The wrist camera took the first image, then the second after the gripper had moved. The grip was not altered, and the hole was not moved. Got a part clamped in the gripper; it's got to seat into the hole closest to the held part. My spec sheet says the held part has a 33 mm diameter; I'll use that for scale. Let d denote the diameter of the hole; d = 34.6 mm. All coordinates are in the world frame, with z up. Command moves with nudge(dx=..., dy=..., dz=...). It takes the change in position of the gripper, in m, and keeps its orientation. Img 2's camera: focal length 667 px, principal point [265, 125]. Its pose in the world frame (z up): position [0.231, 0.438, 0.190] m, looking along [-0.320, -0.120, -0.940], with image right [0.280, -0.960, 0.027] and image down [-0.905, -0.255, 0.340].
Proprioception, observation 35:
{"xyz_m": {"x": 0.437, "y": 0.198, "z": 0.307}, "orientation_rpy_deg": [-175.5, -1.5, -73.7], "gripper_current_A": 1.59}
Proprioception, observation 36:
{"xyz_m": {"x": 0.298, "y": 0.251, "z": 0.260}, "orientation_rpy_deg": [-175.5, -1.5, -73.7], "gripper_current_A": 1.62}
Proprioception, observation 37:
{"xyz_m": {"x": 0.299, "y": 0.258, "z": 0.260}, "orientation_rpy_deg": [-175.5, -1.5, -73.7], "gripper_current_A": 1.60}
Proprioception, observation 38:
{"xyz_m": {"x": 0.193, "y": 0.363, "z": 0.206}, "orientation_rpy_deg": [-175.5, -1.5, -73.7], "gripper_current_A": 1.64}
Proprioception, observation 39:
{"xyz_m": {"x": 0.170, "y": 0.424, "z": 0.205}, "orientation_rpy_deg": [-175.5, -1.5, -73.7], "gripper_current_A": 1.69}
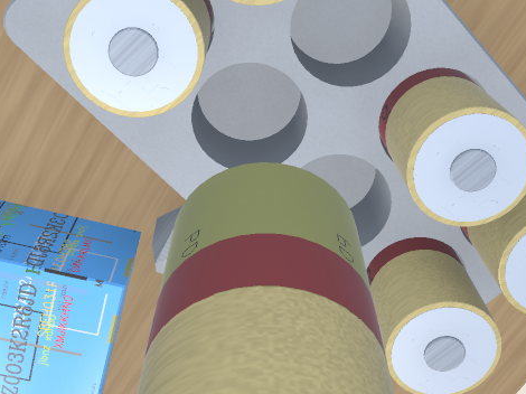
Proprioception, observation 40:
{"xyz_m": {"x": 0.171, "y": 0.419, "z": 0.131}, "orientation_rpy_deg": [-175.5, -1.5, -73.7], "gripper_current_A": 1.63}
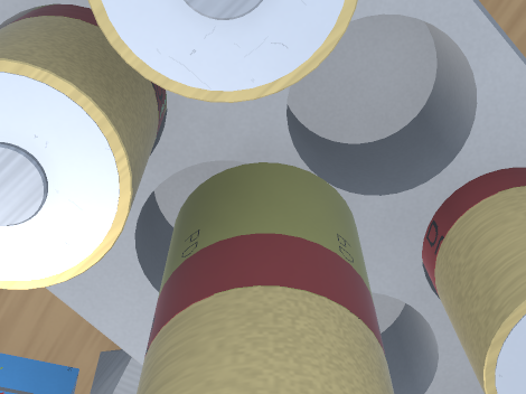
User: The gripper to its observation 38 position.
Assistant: nudge(dx=0.022, dy=-0.056, dz=0.075)
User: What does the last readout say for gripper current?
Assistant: 1.63 A
